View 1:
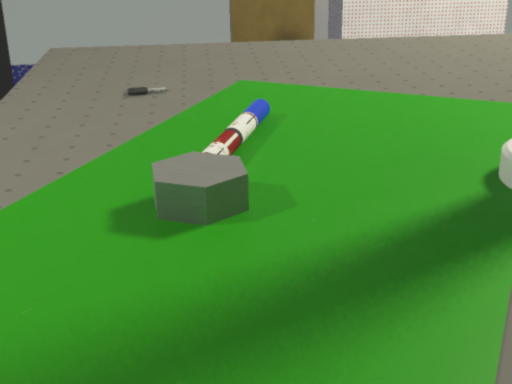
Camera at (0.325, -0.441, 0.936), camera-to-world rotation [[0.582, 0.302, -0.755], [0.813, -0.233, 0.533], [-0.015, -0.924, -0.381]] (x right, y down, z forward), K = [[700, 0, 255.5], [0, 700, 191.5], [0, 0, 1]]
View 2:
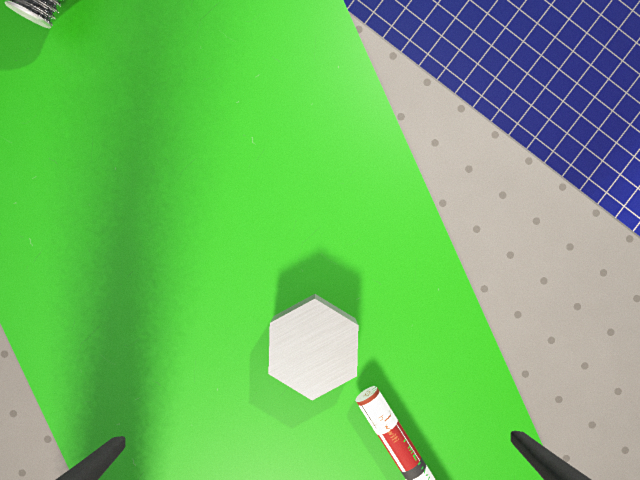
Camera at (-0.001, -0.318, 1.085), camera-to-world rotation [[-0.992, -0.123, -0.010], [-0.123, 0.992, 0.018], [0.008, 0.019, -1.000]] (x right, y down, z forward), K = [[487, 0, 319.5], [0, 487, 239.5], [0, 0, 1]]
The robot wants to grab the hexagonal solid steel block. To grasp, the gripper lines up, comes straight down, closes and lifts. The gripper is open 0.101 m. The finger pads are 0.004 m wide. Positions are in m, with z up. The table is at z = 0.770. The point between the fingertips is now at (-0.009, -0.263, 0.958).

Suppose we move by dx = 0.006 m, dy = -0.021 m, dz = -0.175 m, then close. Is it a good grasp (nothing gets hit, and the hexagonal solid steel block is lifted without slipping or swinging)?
No

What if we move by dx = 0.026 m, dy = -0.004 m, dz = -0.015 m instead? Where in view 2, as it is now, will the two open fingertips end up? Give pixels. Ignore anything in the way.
(57, 397) and (403, 392)

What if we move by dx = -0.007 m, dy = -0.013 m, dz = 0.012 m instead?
(141, 411) and (566, 405)

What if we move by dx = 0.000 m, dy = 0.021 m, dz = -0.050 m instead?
(172, 440) and (448, 436)

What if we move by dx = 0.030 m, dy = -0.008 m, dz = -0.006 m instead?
(27, 391) and (395, 386)

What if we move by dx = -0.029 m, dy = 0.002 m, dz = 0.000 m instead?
(236, 461) and (619, 455)

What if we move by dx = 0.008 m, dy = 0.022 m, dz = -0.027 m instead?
(125, 470) and (443, 465)
